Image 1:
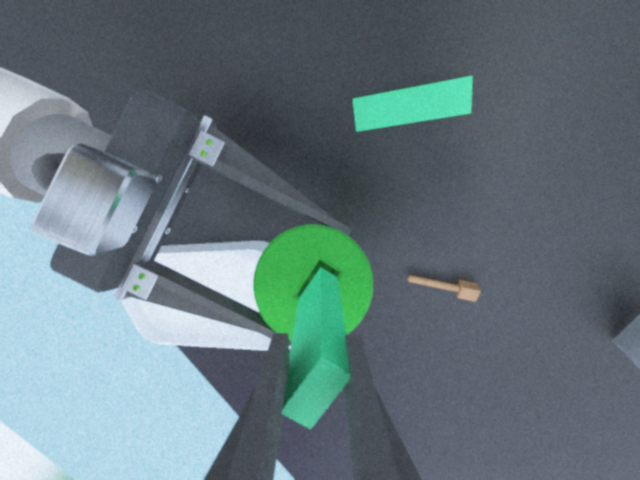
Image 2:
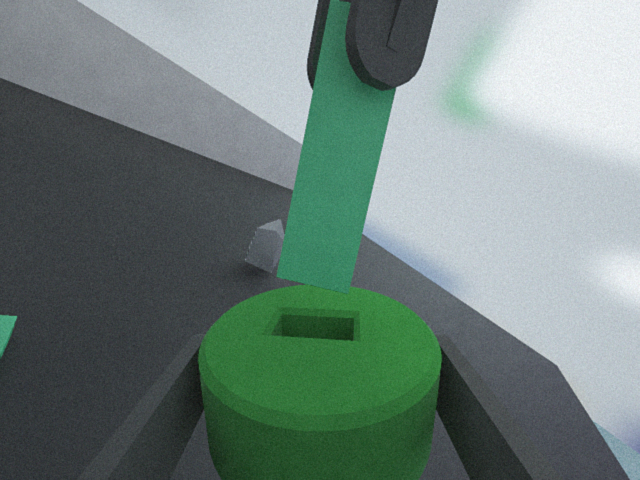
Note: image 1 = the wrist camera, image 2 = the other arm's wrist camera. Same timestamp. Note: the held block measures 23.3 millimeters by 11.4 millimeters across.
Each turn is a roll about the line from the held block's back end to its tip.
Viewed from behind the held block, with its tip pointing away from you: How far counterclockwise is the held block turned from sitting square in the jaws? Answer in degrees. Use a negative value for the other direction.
-32

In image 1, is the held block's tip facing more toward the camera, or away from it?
away
